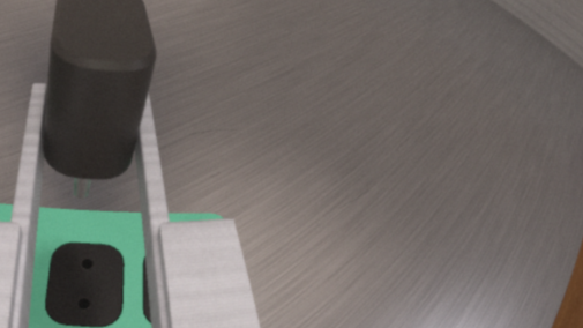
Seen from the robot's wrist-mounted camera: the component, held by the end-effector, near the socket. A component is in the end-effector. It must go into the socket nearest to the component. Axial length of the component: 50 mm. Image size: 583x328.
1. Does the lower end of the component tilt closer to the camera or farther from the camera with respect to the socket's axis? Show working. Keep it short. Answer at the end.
Lower end at (80,168)
50 mm back along its center line: (102,16)
If it were straight, that would be at (76,26)
The difference has a component of 11.8 px farther from the camera
At about 2.5 px/mm, that's 11.8 / 2.5 = 4.7 mm
Its back end leans asin(4.7 / 50) = 5° that way, so its lower end points closer to the camera
Answer: Closer
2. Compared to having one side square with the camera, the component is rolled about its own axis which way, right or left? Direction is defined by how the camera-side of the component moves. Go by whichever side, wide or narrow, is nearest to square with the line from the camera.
Right
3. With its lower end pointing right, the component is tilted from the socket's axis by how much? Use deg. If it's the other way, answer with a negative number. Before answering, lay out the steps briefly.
Lower end at (80,168)
50 mm back along its center line: (102,16)
If it were straight, that would be at (76,26)
The difference has a component of 27.3 px right
At about 4.52 px/mm, that's 27.3 / 4.52 = 6.0 mm
Its back end leans asin(6.0 / 50) = 7° that way, so its lower end points left
Answer: -7
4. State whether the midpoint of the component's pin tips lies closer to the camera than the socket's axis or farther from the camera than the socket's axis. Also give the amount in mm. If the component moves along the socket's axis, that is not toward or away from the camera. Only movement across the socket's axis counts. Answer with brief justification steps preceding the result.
Lower end at (80,168), socket at (85,283)
Gap along the axis ≈ 75.1 mm
Pushed straight in, it lands at (84,272)
Its miss has a component of 10.7 px farther from the camera
Scale that way ≈ 2.09 px/mm
Offset = 10.7 / 2.09 = 5.1 mm
Answer: Farther, 5.1 mm
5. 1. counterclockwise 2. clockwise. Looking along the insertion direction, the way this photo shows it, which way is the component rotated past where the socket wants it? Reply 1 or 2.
1
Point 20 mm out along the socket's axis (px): (84,263)
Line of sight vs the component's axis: 43°
